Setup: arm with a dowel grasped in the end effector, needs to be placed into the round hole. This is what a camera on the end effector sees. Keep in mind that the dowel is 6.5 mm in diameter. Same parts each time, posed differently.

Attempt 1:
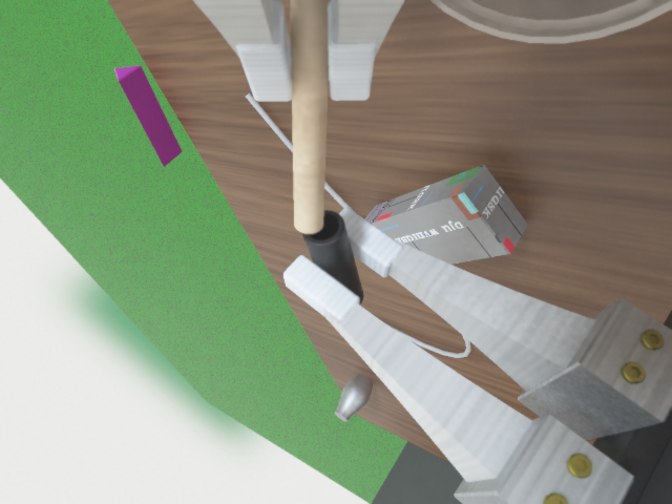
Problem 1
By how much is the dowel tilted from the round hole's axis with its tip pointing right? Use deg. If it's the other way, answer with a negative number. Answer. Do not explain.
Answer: -15
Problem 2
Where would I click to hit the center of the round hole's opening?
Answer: (322, 226)
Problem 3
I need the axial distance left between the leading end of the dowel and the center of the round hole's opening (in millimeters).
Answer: 2 mm

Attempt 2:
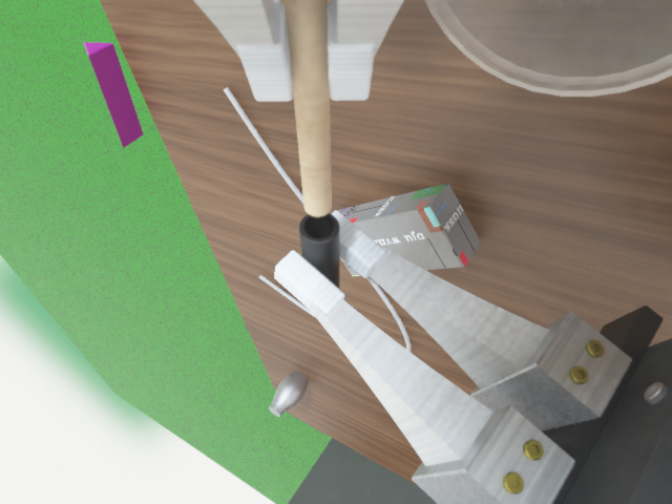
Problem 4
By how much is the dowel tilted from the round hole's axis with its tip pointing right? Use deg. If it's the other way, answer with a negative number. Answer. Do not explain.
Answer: 0
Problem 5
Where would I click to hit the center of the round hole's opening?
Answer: (319, 226)
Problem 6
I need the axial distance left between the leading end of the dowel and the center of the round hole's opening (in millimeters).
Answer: 8 mm

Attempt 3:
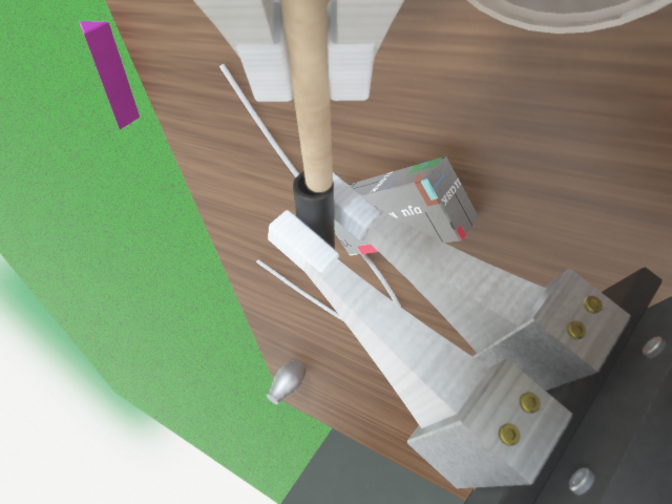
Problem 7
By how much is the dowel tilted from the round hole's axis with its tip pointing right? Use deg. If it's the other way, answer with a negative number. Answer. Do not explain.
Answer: +1
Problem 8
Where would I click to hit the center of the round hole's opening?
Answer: (313, 183)
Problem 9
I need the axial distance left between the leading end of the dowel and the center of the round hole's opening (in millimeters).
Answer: 1 mm

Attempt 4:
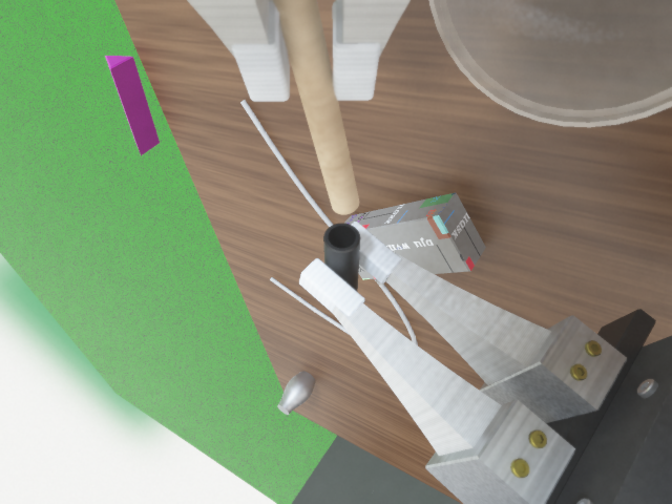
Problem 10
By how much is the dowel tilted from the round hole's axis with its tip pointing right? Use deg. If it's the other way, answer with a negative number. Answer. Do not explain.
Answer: +9
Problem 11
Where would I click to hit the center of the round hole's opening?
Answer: (342, 236)
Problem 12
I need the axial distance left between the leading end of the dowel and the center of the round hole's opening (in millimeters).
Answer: 20 mm
